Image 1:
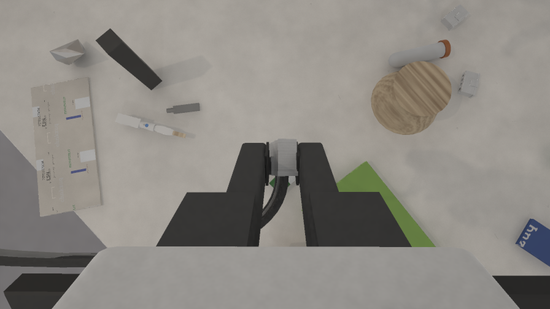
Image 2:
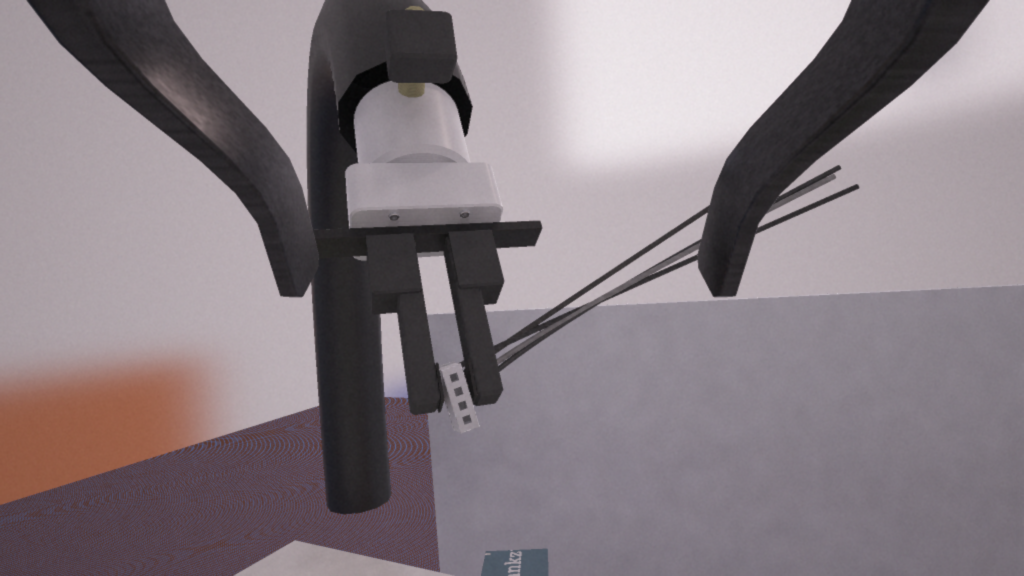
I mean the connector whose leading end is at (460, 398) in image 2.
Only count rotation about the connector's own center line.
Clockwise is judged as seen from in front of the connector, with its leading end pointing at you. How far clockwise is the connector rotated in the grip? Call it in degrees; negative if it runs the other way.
-11.4
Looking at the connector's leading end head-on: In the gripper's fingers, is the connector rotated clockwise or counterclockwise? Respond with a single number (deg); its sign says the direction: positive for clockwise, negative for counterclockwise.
-11.4
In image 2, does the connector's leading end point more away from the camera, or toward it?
Toward
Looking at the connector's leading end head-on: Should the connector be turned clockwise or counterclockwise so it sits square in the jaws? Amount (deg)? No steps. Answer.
Clockwise, 11.4°
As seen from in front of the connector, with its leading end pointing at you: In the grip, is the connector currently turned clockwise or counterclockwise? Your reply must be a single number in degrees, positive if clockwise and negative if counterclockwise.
-11.4
